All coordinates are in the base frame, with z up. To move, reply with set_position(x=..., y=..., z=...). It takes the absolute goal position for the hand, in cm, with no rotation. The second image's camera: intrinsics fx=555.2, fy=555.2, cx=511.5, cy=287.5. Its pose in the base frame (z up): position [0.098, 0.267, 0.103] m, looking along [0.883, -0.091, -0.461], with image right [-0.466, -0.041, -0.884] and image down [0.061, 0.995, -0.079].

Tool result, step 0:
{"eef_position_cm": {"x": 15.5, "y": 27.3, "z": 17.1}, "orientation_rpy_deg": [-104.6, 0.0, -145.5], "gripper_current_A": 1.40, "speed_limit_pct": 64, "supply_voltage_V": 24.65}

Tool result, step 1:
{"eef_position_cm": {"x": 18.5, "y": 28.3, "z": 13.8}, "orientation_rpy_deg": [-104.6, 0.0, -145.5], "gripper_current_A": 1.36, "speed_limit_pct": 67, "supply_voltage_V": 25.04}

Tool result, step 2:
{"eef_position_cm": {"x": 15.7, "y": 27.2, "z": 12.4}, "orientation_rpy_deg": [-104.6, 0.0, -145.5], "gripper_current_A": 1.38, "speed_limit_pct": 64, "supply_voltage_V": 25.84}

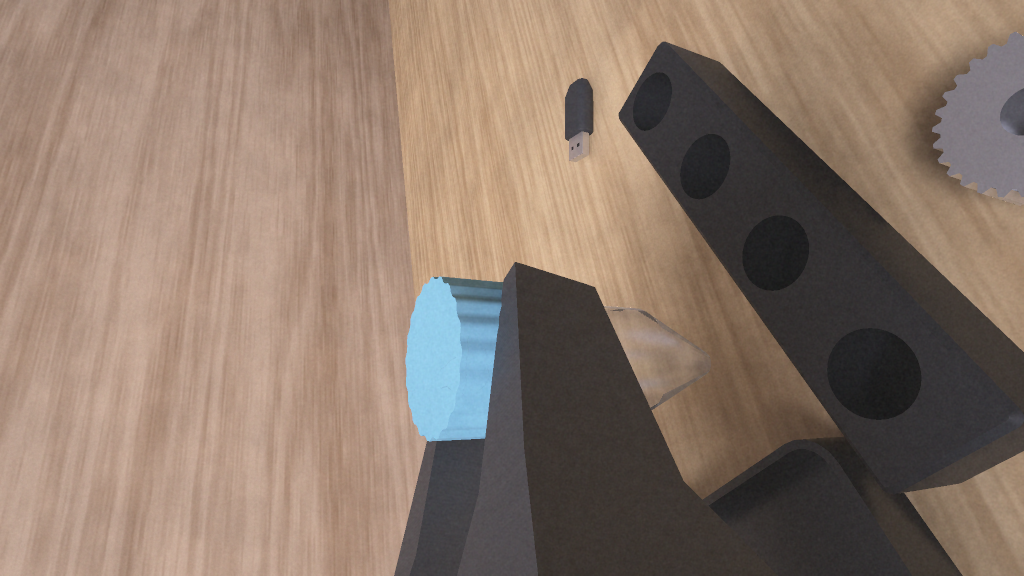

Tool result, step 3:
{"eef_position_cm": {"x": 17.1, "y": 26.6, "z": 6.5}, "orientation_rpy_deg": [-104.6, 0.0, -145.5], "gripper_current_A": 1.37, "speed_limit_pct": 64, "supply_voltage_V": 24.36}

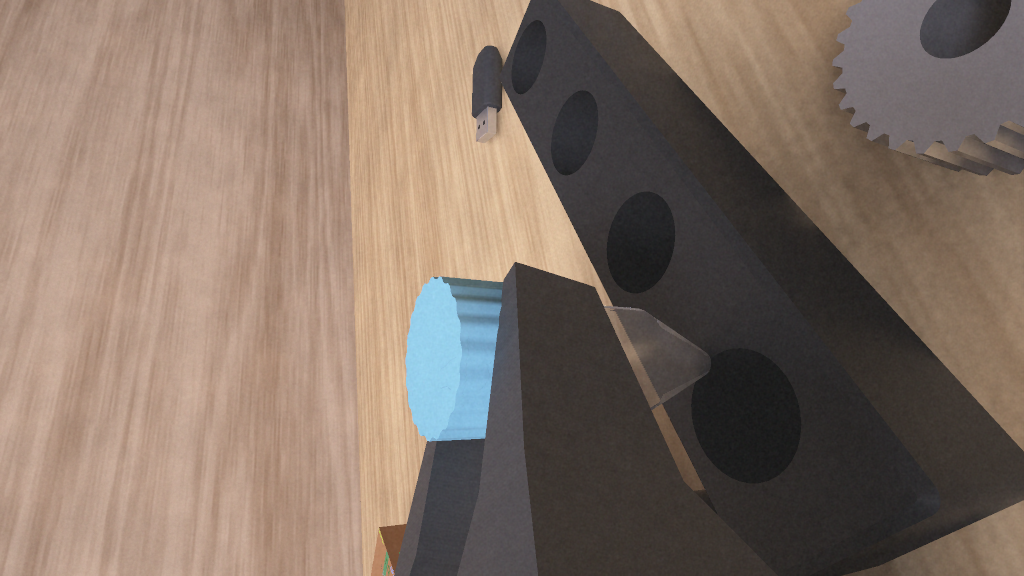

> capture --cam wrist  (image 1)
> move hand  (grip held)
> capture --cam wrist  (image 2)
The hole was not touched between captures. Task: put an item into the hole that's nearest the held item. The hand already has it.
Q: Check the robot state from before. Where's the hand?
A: {"x": 17.1, "y": 26.6, "z": 6.5}
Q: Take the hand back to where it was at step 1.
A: set_position(x=18.5, y=28.3, z=13.8)
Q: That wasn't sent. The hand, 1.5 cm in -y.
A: set_position(x=17.1, y=25.1, z=6.5)
